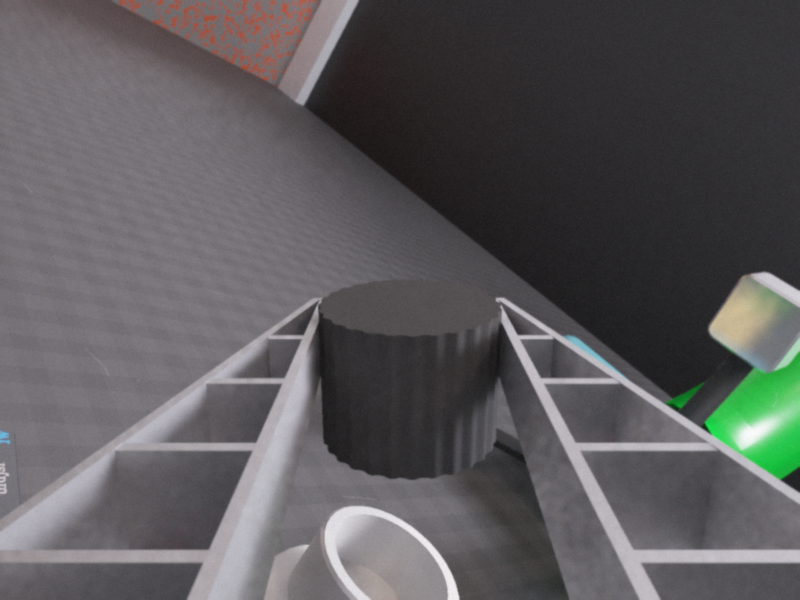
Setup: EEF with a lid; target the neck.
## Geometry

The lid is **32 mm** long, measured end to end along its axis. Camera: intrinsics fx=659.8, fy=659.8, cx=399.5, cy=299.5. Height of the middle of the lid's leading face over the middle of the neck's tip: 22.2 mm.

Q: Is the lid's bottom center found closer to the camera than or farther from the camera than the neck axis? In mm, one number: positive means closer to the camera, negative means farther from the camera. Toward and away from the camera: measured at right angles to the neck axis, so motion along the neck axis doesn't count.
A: -12.9
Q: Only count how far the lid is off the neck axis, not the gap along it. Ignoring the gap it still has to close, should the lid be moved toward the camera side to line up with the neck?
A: Yes
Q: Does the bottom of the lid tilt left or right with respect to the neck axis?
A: right
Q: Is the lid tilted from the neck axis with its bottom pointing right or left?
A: right
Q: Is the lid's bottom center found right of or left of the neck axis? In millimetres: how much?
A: left, 13.8 mm
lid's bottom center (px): (409, 431)
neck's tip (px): (392, 563)
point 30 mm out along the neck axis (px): (464, 462)
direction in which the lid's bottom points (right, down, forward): [0.00, 0.95, 0.30]
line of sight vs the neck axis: 56°
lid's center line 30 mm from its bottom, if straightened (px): (477, 329)
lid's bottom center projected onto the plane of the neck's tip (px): (362, 501)
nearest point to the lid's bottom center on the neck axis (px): (445, 489)
